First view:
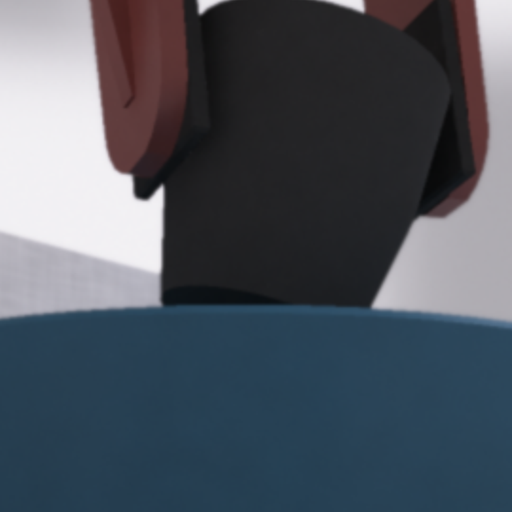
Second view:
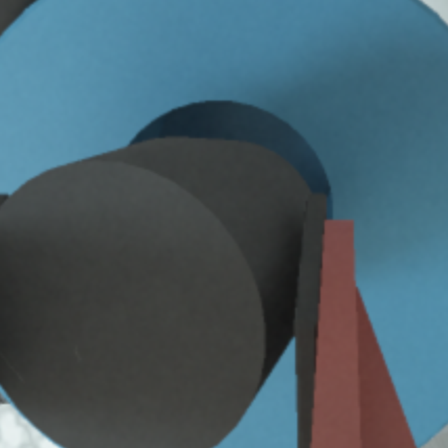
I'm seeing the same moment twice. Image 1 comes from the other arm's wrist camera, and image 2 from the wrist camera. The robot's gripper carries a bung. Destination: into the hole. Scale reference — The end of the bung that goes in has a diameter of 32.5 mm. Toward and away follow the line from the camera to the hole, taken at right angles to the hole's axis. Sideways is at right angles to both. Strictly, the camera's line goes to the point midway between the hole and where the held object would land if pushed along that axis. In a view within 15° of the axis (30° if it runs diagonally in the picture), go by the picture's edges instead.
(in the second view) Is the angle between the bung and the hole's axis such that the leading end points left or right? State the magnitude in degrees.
right, 14°
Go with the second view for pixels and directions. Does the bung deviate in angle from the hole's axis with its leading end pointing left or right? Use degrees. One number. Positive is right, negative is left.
+14
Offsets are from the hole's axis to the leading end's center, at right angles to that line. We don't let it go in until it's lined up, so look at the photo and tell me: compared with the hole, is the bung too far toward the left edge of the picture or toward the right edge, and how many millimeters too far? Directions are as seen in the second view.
Toward the right edge, 3.1 mm
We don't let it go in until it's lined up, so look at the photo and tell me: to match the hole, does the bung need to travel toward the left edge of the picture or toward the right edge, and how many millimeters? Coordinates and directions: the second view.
Toward the left edge, 3.1 mm
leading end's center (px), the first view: [256, 323]
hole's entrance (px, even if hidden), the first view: [280, 363]
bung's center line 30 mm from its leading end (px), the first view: [310, 105]
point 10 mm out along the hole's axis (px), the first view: [280, 284]
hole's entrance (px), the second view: [220, 211]
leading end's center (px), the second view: [238, 225]
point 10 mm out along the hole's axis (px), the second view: [210, 232]
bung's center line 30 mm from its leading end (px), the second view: [135, 302]
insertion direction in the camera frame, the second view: [0.00, -0.17, 0.99]
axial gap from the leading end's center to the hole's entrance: 4.9 mm
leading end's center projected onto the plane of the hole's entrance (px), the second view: [242, 215]
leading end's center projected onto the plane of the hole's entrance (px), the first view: [256, 362]
